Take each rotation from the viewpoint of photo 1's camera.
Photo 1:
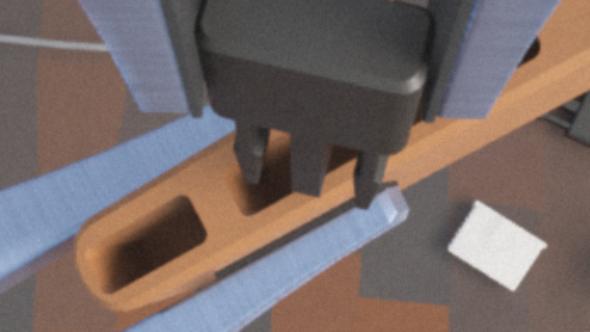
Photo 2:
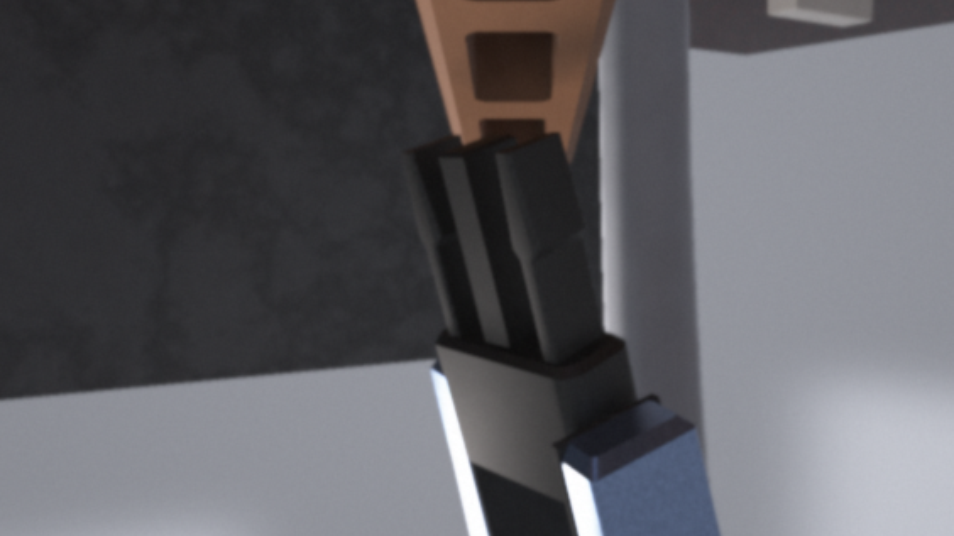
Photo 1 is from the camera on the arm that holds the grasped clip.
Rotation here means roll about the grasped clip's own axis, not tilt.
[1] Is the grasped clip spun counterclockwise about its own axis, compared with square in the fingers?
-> no
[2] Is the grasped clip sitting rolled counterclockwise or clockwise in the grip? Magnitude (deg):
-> clockwise, 13°
